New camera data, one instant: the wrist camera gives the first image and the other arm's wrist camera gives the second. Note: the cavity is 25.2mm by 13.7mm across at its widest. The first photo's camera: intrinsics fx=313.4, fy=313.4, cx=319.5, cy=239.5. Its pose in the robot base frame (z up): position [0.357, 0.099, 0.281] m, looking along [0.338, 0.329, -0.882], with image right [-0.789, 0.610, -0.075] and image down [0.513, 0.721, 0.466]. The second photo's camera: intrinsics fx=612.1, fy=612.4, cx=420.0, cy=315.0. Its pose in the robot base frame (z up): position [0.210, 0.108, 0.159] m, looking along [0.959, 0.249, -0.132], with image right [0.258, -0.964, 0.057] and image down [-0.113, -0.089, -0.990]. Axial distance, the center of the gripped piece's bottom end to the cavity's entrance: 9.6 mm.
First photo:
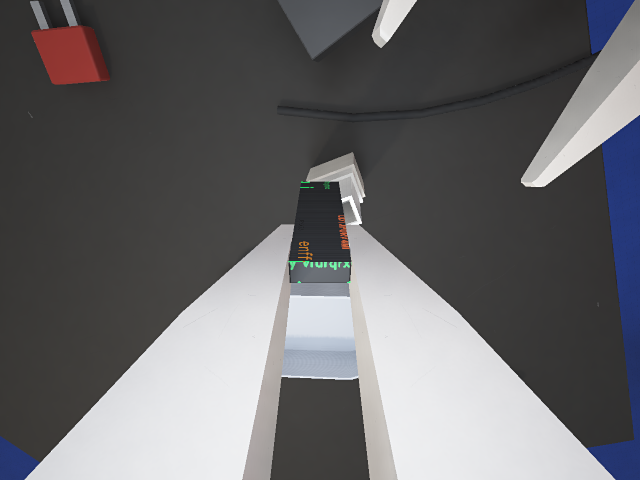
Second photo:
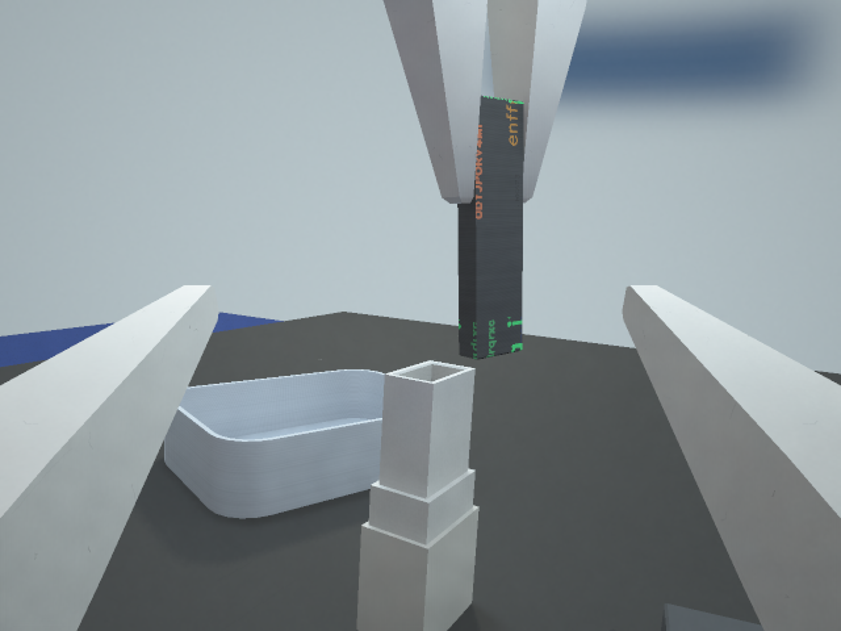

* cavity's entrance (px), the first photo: [332, 217]
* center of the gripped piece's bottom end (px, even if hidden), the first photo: [319, 188]
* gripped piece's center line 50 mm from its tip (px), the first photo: [319, 233]
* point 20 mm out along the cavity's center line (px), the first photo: [331, 233]
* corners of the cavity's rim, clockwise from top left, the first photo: [308, 214], [349, 200], [356, 221], [317, 234]
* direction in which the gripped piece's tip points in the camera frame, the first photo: [0.00, -0.49, 0.87]
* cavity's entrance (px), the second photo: [431, 371]
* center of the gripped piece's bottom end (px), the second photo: [491, 353]
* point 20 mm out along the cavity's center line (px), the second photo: [435, 312]
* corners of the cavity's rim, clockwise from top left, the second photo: [394, 374], [432, 362], [466, 368], [430, 381]
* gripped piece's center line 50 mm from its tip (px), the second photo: [490, 191]
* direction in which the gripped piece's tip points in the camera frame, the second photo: [0.02, 0.99, 0.16]
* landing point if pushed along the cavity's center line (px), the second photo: [488, 383]
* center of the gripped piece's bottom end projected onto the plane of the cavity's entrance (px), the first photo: [321, 183]
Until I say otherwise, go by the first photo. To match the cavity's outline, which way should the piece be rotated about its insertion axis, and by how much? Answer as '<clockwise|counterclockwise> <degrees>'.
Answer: counterclockwise 22
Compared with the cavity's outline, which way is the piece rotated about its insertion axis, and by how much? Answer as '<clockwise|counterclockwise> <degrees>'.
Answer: clockwise 22
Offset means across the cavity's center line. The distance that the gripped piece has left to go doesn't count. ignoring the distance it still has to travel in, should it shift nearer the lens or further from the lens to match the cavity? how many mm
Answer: further from the lens, 19.7 mm
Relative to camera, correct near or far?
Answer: Far
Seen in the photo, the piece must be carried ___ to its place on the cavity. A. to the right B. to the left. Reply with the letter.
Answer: A
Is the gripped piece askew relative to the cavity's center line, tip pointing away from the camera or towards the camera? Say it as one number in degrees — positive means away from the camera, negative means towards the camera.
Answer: -1
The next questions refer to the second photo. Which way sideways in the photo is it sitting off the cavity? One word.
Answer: right
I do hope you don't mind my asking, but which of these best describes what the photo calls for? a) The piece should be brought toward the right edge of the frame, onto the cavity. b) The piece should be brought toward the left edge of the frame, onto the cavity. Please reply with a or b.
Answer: b
